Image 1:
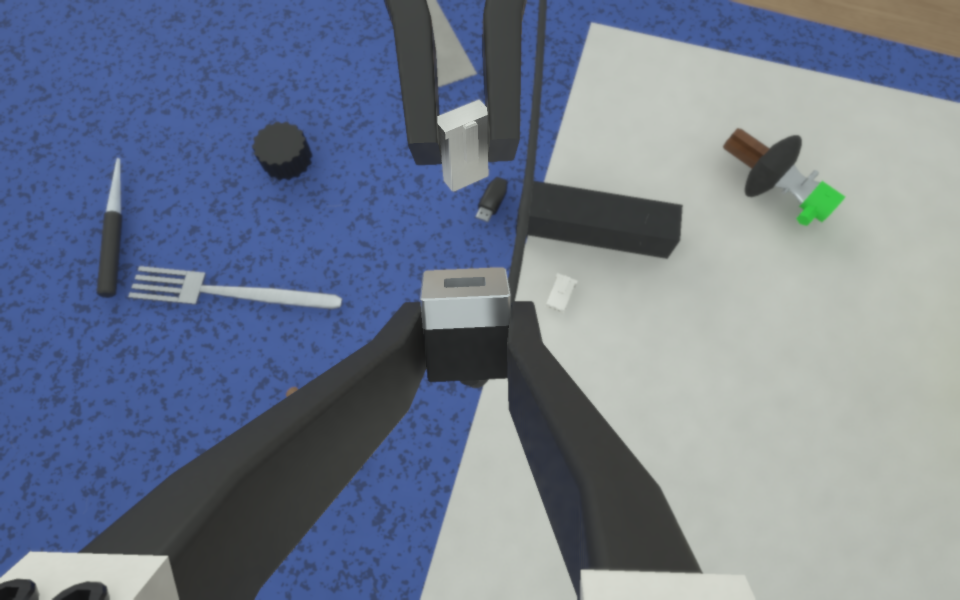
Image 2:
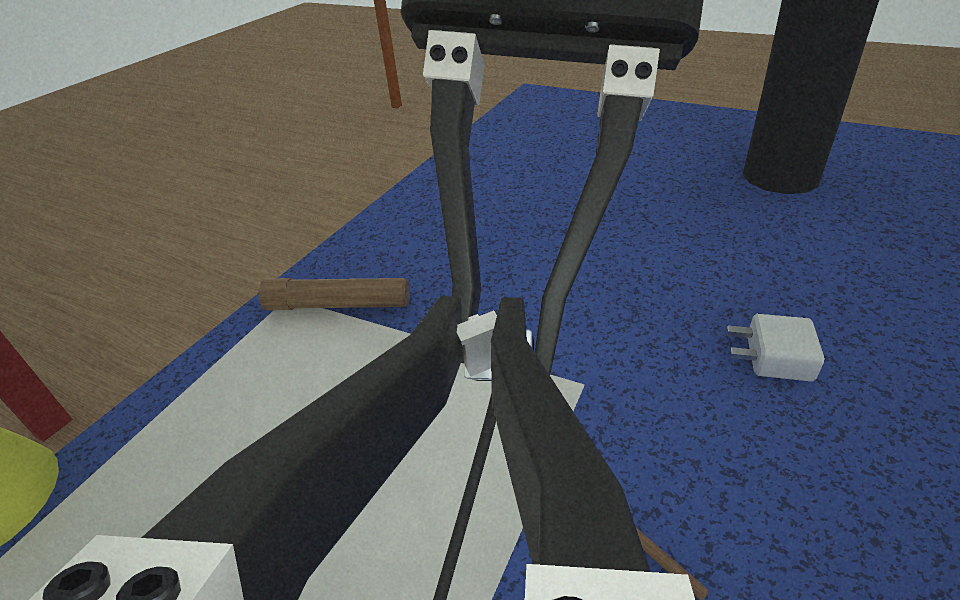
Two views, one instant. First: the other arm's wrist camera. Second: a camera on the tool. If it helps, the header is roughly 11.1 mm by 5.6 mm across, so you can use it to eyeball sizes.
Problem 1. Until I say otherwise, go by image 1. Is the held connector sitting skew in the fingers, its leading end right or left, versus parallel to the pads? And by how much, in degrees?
0 deg
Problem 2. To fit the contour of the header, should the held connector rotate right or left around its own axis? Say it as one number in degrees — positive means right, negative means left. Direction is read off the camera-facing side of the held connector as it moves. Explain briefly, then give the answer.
Across its leading end, its midline runs from [447, 186] to [483, 170]
Matched to the header, that would run from [445, 179] to [486, 177]
So it's rolled about 28° right
Answer: -28
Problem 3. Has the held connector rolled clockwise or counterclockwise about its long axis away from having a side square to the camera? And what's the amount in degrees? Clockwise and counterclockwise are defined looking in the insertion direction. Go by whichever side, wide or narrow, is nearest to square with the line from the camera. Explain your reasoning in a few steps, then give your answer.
Across its leading end, its midline runs from [447, 186] to [483, 170]
Square to the camera, that would run from [445, 179] to [486, 177]
So it's rolled about 28° counterclockwise
Answer: counterclockwise, 28 deg
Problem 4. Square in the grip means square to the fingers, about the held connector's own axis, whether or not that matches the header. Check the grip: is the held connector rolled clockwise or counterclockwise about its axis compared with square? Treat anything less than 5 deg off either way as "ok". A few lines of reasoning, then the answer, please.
Across its leading end, its midline runs from [447, 186] to [483, 170]
Square in the fingers, that would run from [445, 179] to [486, 177]
So it's rolled about 28° counterclockwise
Answer: counterclockwise
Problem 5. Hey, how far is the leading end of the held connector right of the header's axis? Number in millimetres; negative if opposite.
1.6
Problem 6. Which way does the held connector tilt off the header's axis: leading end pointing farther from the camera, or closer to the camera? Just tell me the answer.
farther
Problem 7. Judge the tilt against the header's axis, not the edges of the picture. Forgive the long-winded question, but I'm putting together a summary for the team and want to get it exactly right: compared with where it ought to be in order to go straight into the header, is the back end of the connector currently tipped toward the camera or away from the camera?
Toward
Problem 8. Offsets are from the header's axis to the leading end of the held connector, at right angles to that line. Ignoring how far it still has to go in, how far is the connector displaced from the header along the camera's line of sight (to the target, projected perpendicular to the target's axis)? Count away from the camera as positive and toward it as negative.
+5.0 mm
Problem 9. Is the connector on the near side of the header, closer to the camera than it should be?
No
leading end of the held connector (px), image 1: [466, 178]
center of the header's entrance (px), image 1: [464, 282]
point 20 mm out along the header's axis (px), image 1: [461, 210]
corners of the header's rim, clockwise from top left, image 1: [444, 278], [485, 276], [486, 285], [443, 287]
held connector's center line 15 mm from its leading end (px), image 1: [463, 131]
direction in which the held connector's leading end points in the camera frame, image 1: [0.01, 0.55, 0.84]
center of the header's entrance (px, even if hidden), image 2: [497, 353]
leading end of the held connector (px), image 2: [483, 364]
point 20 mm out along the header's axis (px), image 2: [491, 349]
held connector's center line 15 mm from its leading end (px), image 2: [479, 335]
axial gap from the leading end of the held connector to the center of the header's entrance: 26.5 mm
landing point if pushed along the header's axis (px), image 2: [492, 368]
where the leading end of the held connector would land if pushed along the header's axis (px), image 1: [470, 273]
